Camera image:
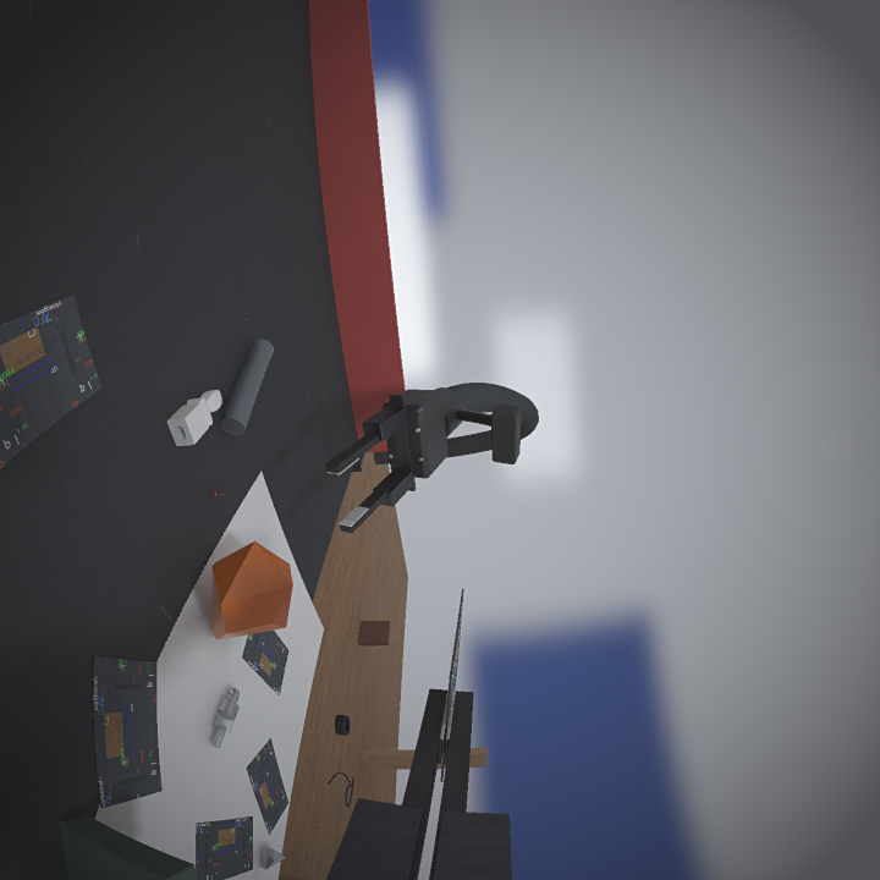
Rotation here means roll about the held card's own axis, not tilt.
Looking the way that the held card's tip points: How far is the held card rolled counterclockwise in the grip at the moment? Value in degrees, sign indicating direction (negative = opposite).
0
